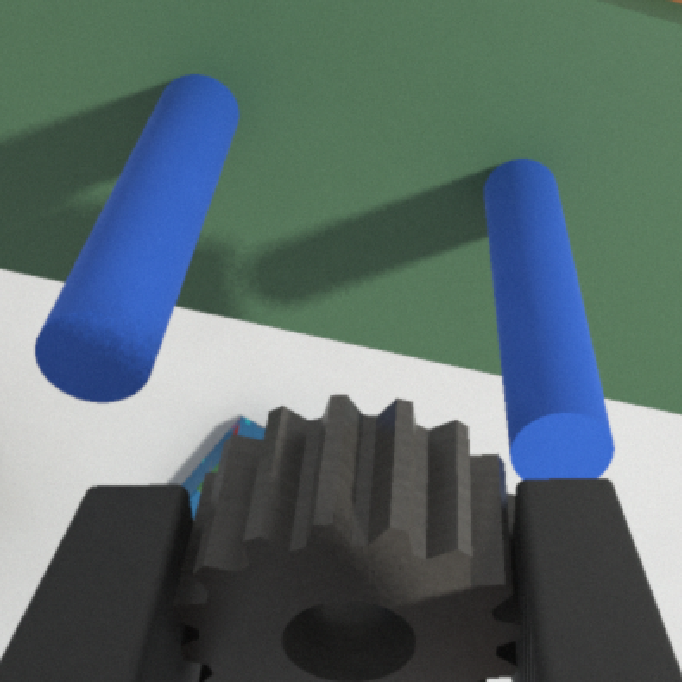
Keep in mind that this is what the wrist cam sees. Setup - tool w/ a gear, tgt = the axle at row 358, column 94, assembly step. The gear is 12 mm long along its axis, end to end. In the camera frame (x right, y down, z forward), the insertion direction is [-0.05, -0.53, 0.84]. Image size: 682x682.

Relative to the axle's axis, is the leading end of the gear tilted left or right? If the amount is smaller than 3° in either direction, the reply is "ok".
ok
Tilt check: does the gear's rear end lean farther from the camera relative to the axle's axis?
Yes
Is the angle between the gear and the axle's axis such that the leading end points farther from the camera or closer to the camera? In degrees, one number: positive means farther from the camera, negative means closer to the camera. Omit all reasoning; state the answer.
-3
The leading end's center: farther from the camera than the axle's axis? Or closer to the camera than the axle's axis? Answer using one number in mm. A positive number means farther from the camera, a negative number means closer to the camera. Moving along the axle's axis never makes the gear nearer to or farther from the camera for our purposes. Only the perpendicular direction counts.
3.4
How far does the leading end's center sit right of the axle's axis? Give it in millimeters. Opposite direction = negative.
22.3
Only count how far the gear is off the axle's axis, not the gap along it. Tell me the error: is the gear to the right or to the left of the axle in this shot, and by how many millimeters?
To the right, 22.3 millimeters
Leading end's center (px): (360, 510)
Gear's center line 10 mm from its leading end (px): (351, 620)
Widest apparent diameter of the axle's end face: 120 px
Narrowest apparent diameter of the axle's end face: 88 px
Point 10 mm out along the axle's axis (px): (56, 446)
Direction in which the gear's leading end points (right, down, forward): [-0.03, -0.58, 0.81]
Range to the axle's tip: 8.8 cm
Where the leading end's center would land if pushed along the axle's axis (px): (365, 444)
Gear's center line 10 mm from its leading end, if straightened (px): (353, 615)
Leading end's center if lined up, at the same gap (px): (66, 422)
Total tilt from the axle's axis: 3°
